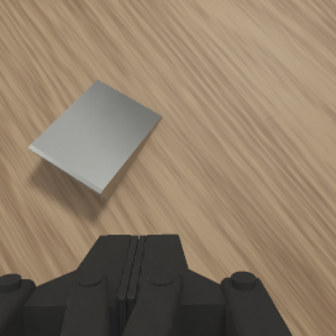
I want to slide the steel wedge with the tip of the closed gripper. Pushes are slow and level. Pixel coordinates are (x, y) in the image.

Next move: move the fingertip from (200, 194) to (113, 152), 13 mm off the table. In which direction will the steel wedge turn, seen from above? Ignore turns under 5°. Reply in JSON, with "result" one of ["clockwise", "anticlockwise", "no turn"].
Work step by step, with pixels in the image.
In the image, it goes mostly left.
The center of mass is at (93, 144).
The push's line passes through the center of mass.
Pushing left, through the center of mass, slides it with almost no turn.
Answer: {"result": "no turn"}
